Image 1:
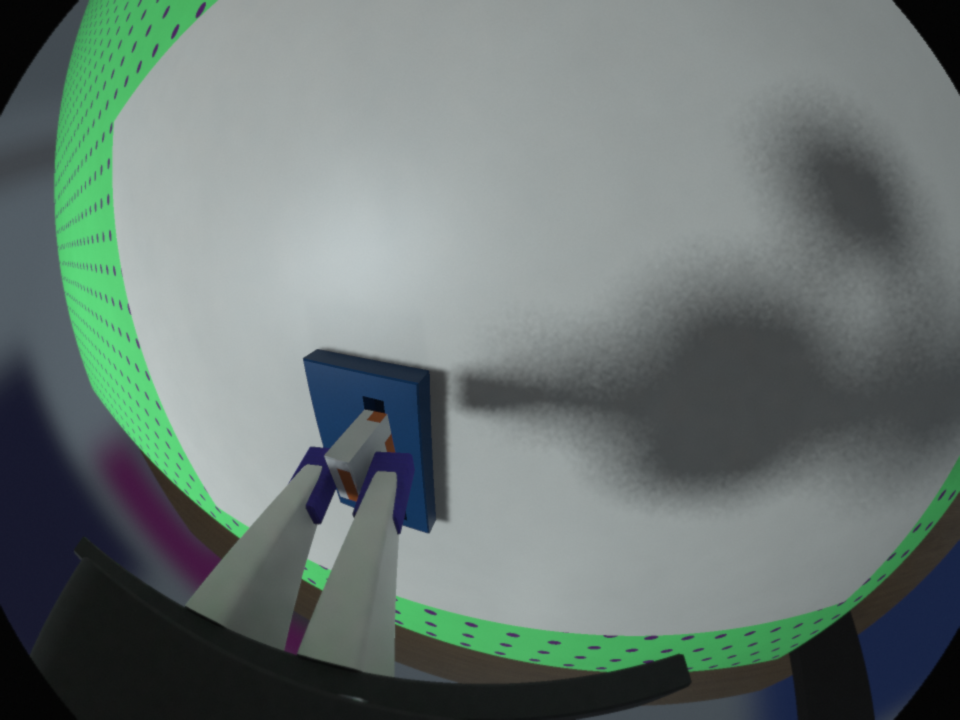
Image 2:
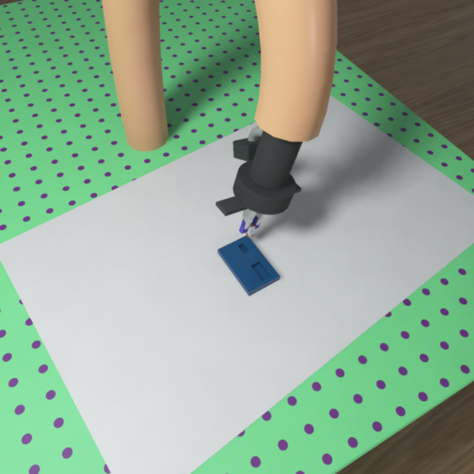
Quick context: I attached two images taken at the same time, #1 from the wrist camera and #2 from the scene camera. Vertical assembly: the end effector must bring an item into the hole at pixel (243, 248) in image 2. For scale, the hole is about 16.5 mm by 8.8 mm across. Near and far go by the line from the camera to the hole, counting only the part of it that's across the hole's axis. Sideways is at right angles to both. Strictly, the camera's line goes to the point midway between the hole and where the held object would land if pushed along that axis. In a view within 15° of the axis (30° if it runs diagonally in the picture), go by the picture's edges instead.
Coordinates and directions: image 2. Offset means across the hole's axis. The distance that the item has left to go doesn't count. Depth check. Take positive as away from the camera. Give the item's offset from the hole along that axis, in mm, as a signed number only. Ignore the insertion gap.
+15

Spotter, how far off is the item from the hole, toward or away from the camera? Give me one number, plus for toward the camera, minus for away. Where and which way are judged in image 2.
-15 mm

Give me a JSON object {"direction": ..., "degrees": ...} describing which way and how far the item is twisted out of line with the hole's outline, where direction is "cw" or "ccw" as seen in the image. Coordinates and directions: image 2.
{"direction": "ccw", "degrees": 3}

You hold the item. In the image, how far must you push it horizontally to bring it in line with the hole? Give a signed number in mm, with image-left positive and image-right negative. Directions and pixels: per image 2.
+5 mm

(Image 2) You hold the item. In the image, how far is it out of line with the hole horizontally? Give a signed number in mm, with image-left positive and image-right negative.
-5 mm

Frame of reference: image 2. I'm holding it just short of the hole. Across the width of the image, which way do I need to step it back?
To the left.
